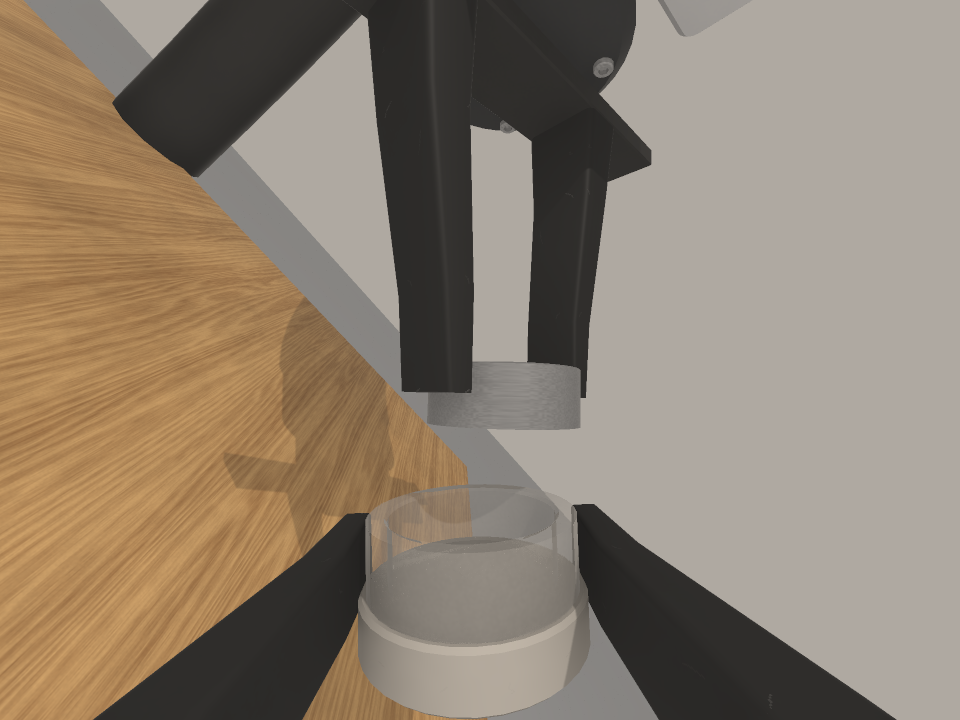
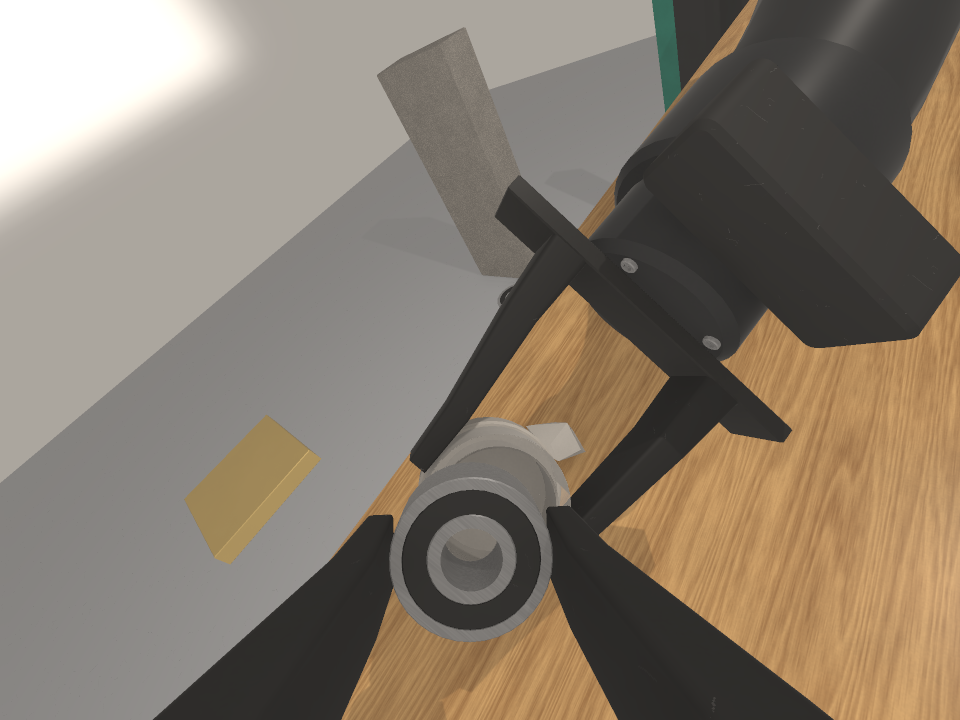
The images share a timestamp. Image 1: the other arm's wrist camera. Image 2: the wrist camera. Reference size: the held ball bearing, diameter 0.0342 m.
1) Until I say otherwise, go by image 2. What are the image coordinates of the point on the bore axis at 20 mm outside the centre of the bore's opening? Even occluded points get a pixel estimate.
[510, 542]
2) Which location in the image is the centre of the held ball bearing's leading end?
[470, 533]
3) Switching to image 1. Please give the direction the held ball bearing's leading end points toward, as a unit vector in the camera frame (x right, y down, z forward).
[-0.03, 0.99, -0.12]
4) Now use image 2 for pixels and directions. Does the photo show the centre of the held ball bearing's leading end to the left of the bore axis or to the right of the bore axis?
left
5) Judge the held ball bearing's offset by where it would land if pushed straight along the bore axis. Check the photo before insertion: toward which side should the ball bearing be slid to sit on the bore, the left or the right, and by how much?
The right, 8.3 mm
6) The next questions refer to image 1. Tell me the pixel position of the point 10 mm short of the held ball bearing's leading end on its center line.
[503, 380]
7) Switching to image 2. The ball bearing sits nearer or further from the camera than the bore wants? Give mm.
Nearer, 3.6 mm.
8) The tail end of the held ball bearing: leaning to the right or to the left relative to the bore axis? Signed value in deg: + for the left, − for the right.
3.8
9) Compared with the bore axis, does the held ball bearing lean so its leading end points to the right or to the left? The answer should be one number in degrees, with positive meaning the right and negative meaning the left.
3.8
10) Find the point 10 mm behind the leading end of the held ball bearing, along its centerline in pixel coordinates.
[471, 553]
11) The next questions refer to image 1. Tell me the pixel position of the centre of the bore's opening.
[471, 510]
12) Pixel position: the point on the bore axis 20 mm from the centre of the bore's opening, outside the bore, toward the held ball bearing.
[469, 414]
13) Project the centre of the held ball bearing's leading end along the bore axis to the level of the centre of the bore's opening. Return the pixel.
[505, 501]
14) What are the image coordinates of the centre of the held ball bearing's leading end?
[502, 424]
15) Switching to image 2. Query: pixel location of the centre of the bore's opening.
[497, 510]
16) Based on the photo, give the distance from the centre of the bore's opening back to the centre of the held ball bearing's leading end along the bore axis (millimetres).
17.1 mm
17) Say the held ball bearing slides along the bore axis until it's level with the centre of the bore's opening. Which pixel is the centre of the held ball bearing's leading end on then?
[465, 507]
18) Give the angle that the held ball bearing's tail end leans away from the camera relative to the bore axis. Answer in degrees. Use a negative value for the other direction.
-1.4
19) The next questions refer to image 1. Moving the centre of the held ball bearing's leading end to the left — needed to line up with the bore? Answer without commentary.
yes
